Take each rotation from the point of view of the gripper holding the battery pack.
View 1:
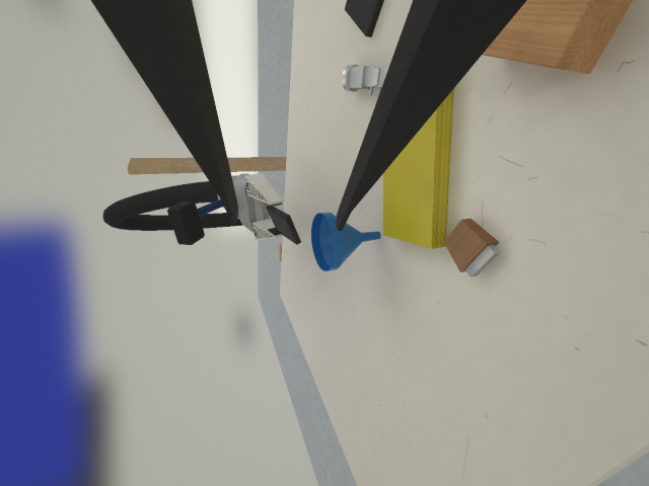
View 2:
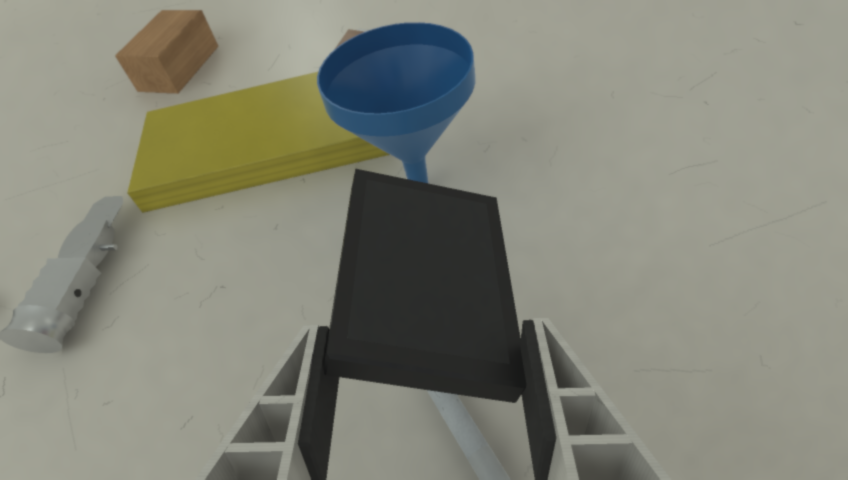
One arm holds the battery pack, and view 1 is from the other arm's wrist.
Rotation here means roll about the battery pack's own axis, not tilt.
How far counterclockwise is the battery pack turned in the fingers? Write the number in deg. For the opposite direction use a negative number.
-17
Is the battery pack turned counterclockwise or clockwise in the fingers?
clockwise
